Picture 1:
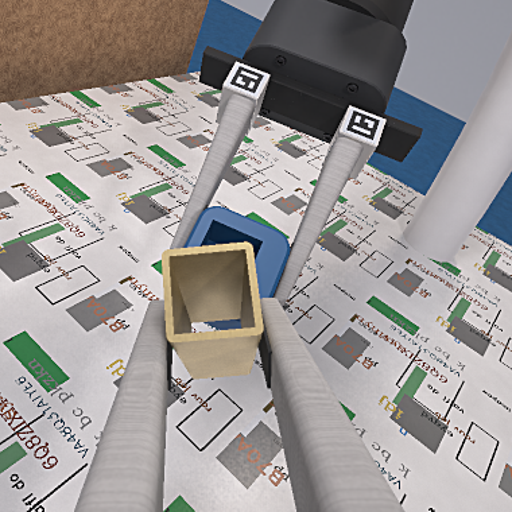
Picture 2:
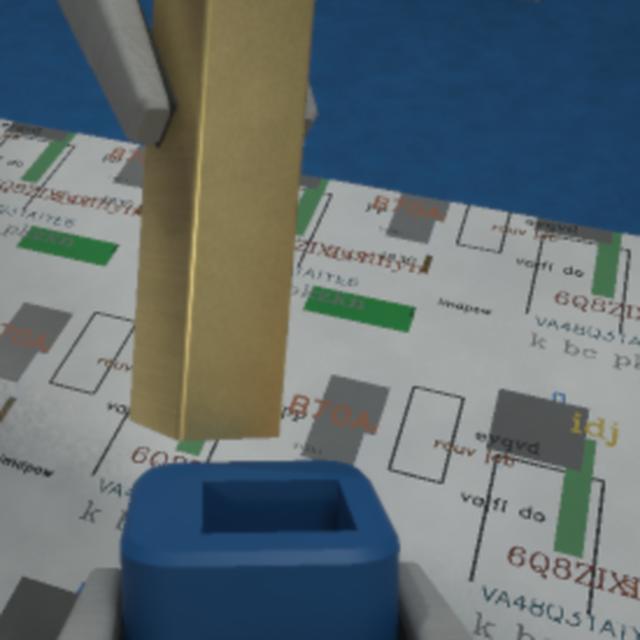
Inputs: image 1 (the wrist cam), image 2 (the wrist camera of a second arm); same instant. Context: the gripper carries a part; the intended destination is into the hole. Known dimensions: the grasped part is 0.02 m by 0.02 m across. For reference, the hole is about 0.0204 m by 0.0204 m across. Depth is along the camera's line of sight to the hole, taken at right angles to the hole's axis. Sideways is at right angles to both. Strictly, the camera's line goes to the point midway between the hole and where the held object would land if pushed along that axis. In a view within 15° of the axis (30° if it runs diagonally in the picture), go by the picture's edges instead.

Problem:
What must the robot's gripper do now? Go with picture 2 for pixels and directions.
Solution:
Tilt the part's tail end 5° left and 6° to the near side, pivoting on its leading end. Turn it 29° clockwise, as seen from its tail end. Shift the part 0.011 m right and 0.032 m to the near side. Then slide it straight in.
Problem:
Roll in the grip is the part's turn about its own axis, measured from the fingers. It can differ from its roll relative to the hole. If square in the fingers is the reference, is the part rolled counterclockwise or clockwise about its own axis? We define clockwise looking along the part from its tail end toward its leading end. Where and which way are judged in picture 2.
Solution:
counterclockwise
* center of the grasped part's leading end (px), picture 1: (218, 346)
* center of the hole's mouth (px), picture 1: (227, 253)
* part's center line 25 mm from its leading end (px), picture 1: (216, 333)
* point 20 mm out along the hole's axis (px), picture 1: (234, 232)
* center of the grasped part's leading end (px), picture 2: (203, 428)
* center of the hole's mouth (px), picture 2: (274, 504)
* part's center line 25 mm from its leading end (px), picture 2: (213, 283)
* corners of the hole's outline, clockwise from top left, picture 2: (202, 481), (337, 479), (358, 530), (201, 533)
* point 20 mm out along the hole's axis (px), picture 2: (274, 365)
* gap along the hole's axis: 0.002 m
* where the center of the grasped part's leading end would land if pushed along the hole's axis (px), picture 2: (203, 438)
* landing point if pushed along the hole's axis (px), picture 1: (217, 347)
